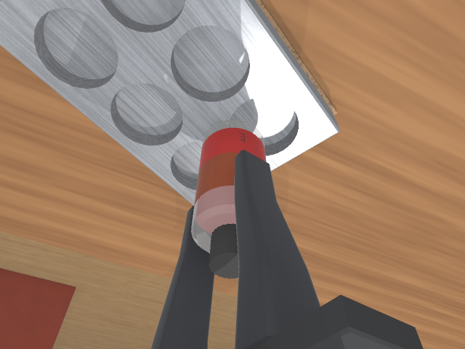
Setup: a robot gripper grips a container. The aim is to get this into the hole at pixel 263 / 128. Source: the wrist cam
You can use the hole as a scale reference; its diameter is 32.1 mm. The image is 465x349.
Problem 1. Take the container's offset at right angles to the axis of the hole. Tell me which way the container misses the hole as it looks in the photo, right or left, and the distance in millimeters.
Left, 14.3 millimeters

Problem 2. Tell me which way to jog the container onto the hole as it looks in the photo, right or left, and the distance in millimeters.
Right, 14.3 millimeters

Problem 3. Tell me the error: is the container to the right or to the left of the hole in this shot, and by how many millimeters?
To the left, 14.3 millimeters

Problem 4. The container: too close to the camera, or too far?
Too far
